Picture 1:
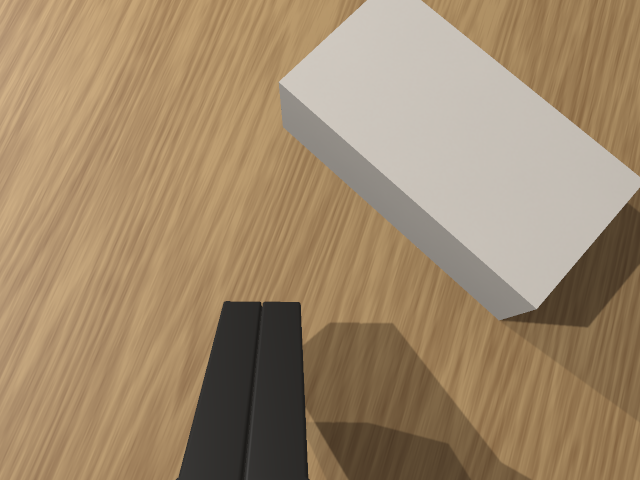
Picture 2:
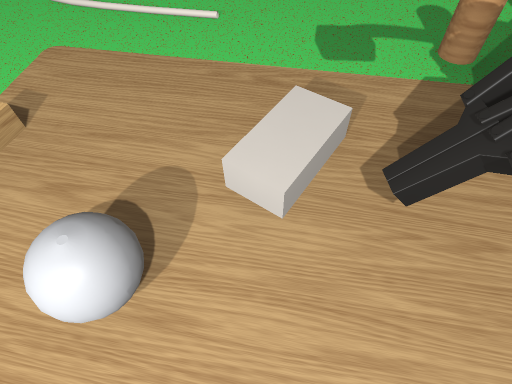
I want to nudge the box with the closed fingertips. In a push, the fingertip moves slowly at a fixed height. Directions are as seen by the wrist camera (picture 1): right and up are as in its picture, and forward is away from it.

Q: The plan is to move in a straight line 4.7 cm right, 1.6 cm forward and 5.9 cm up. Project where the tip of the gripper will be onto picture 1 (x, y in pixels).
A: [453, 94]

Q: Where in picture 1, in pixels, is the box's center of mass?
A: [446, 151]

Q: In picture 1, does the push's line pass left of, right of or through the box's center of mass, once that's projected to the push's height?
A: Left of it

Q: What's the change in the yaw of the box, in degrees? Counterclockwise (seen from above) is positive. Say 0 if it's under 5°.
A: -25

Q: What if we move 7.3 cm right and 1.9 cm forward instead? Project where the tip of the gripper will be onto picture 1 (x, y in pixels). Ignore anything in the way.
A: [548, 320]
